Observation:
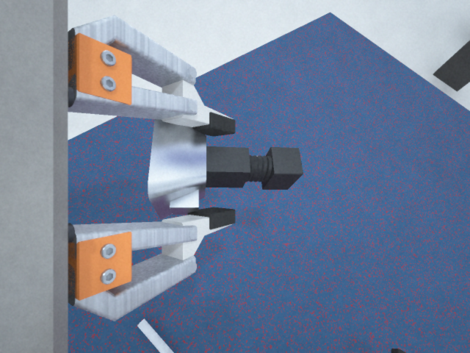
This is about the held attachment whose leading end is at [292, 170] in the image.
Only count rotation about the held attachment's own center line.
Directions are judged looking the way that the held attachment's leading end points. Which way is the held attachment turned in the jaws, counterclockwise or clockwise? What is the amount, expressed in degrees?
23° counterclockwise
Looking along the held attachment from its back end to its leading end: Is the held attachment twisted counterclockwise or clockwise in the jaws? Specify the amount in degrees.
23° counterclockwise
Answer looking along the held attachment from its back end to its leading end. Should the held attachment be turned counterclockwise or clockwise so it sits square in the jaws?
clockwise
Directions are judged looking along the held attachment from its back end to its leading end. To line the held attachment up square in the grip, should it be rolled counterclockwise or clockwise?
clockwise
